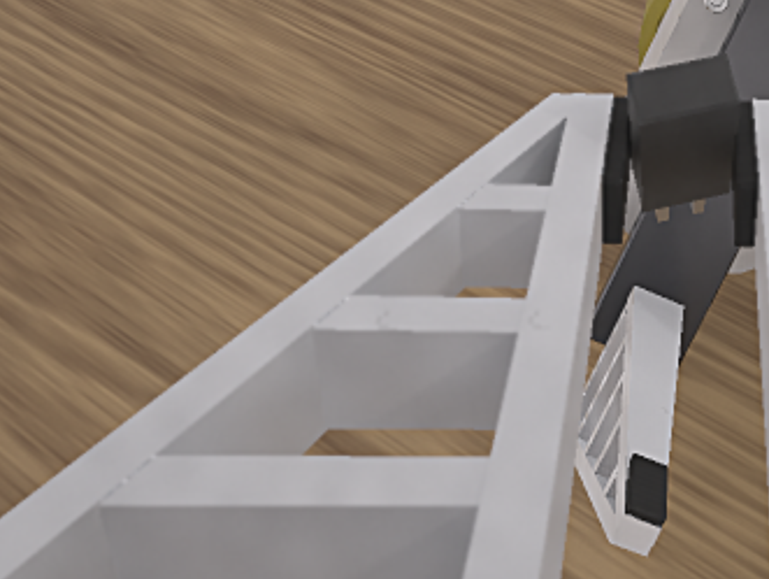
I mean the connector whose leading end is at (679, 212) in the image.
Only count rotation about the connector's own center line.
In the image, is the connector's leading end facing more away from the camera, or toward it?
Away

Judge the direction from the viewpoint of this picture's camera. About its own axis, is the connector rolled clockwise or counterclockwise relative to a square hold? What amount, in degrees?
15.1° counterclockwise

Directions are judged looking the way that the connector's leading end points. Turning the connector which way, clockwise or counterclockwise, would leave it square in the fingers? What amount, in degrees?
15.1° clockwise
